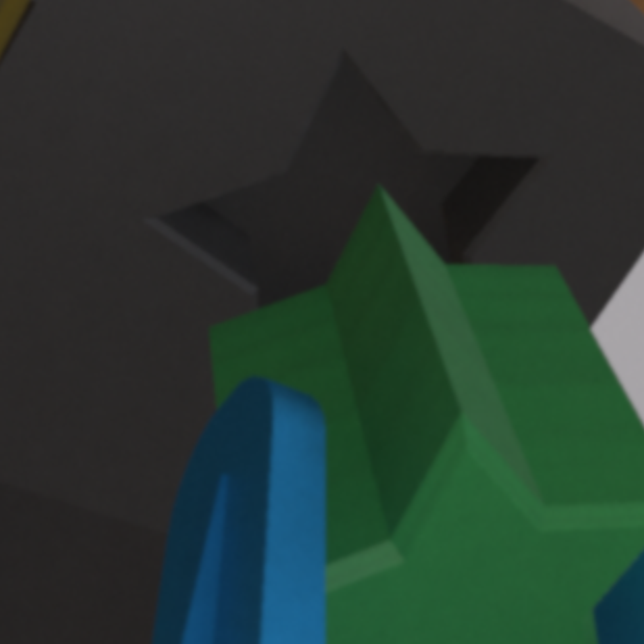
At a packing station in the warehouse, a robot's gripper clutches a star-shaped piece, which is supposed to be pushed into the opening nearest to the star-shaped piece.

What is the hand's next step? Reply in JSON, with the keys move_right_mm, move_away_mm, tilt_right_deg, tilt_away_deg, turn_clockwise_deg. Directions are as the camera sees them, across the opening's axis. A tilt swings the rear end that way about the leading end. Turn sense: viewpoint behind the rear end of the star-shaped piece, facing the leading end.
{"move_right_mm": 0.0, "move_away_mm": 0.0, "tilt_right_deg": 0, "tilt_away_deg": 0, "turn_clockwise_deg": 0}
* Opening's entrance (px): (360, 244)
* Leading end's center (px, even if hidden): (389, 336)
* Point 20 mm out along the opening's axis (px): (393, 348)
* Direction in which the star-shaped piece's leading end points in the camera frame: [-0.26, -0.36, 0.89]
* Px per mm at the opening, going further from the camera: 7.8
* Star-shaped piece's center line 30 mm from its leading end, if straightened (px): (457, 554)
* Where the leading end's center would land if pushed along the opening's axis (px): (360, 244)
